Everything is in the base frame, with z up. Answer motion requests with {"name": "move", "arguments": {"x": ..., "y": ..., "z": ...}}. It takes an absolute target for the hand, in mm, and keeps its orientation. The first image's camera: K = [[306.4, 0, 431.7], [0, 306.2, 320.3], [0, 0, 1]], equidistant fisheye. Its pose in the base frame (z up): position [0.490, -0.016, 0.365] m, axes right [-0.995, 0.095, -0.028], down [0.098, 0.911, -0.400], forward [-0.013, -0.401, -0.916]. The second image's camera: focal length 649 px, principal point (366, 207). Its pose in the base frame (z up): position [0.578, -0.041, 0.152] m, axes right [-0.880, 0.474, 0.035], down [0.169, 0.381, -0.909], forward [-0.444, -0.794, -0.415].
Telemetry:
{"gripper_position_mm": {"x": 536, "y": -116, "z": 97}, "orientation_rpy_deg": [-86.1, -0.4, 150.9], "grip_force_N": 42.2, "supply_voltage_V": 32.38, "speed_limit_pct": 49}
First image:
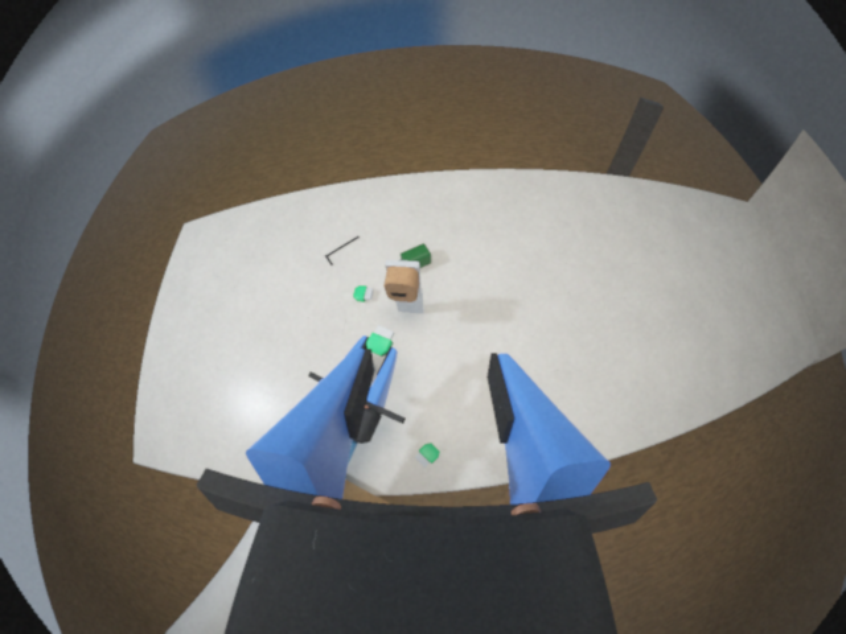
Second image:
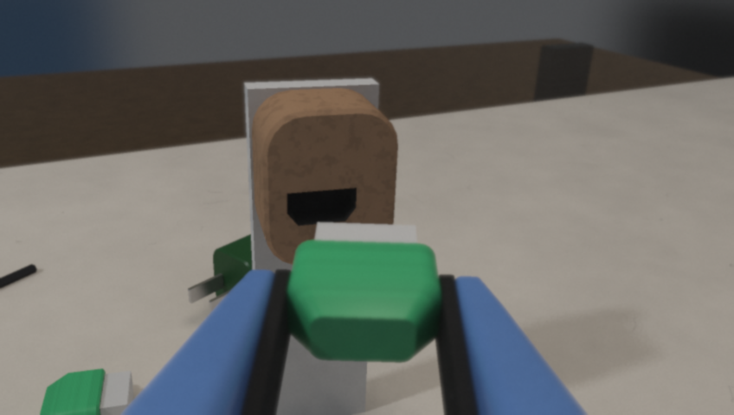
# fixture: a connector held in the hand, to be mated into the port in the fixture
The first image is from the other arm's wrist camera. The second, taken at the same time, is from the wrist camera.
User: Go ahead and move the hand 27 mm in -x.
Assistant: {"name": "move", "arguments": {"x": 509, "y": -116, "z": 97}}
